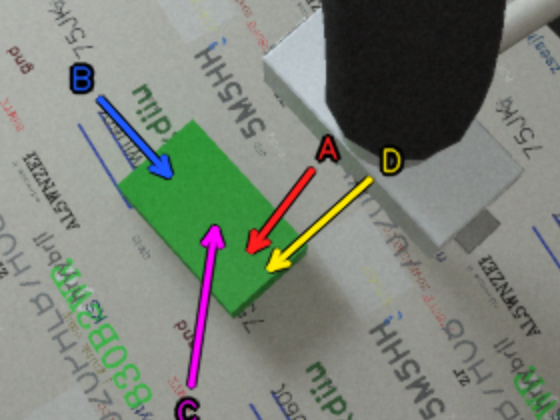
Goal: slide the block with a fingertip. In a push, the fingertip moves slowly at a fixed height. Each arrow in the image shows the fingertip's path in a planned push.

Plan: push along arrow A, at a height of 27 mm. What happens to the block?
It slides, and turns clockwise by about 30° (seen from above).

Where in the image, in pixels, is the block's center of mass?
(213, 220)
